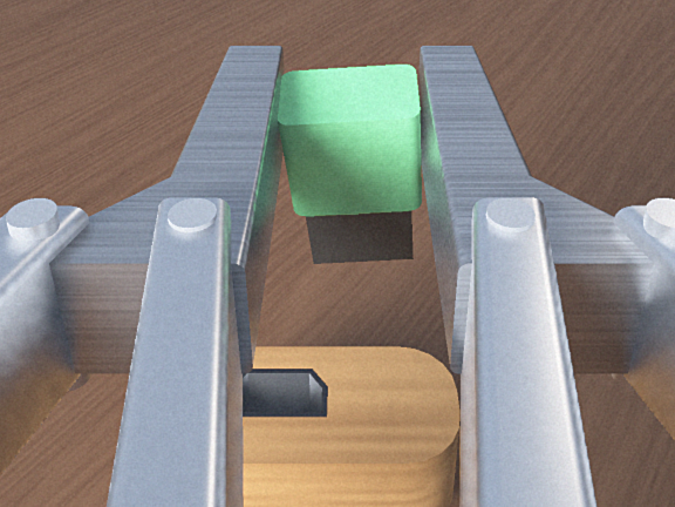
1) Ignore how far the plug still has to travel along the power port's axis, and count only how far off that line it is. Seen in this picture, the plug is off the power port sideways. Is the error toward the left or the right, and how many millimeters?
Toward the right, 15.5 mm
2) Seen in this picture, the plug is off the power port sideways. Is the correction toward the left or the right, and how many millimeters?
Toward the left, 15.5 mm
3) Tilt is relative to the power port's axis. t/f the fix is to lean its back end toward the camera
false
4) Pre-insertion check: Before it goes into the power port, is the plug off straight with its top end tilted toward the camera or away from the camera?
Its top end is tilted 12° toward the camera.
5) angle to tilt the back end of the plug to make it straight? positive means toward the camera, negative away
-12°
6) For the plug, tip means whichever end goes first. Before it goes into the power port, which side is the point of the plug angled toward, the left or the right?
It's angled toward the right.
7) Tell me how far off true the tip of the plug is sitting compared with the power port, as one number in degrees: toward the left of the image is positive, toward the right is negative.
-5°
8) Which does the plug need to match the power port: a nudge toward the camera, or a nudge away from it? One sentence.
It needs a nudge toward the camera.
